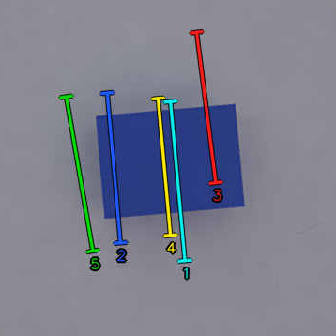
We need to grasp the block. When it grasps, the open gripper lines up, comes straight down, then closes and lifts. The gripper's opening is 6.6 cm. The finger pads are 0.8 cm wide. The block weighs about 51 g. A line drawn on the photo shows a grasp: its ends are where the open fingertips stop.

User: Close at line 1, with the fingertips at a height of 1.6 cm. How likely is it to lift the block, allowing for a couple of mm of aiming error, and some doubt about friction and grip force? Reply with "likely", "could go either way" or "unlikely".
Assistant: likely
